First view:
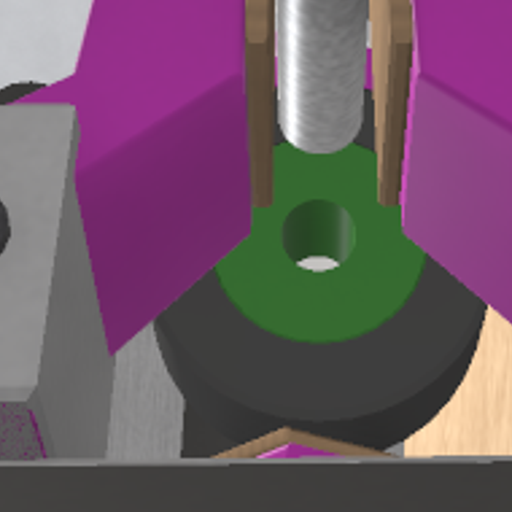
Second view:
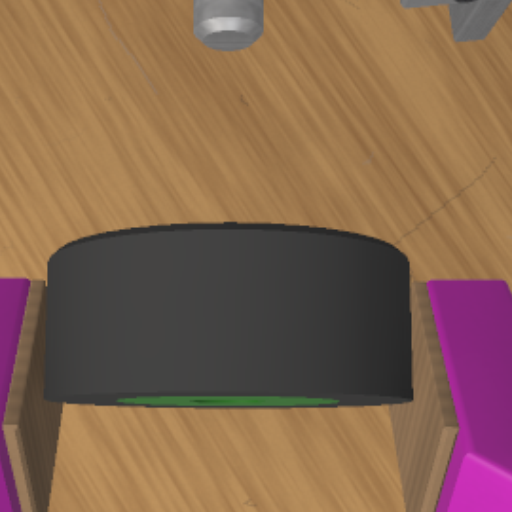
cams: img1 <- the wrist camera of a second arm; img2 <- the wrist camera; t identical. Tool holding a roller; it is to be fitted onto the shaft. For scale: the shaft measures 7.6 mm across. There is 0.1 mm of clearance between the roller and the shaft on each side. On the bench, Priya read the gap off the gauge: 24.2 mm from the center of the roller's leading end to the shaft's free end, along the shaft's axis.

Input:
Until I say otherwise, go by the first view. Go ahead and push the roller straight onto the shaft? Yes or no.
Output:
Yes. It's lined up and straight, so guide it straight on.
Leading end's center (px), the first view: [318, 234]
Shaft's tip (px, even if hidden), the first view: [320, 121]
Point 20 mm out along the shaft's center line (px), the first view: [318, 217]
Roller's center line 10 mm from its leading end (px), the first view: [318, 273]
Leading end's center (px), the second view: [227, 260]
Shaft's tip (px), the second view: [228, 40]
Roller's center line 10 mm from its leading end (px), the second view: [227, 356]
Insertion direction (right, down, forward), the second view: [0.00, -0.99, 0.14]
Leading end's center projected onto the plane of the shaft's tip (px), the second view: [228, 40]
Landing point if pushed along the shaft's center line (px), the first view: [320, 121]
